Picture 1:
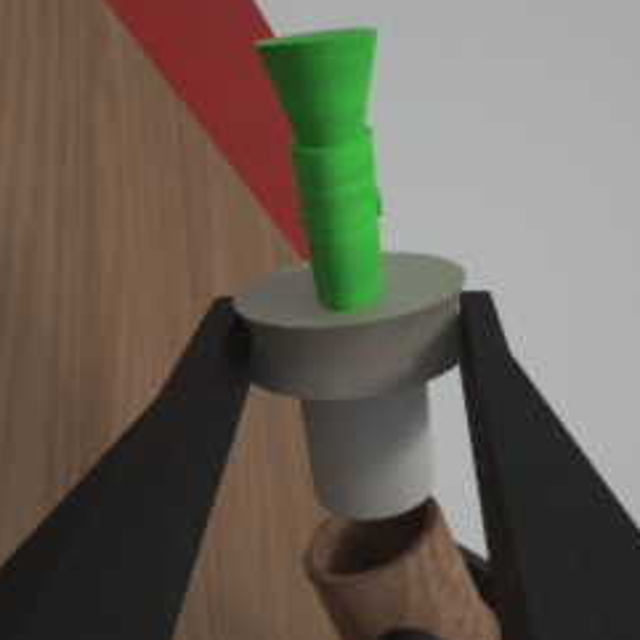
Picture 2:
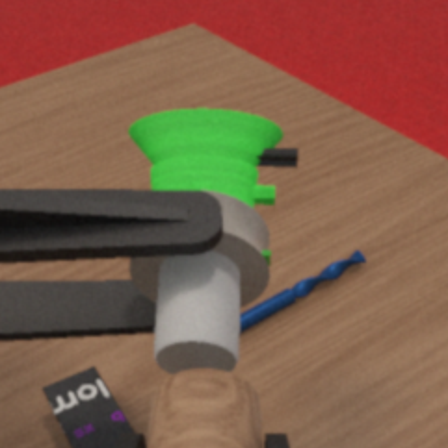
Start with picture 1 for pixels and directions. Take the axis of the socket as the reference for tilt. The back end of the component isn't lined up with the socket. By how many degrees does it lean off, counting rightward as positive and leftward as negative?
+15°

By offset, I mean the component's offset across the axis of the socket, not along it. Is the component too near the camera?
Yes

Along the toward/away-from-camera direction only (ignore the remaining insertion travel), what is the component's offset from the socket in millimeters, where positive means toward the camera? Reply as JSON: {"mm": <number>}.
{"mm": 3.7}

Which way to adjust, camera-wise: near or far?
Far.

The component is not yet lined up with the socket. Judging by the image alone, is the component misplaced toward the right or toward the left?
Toward the right
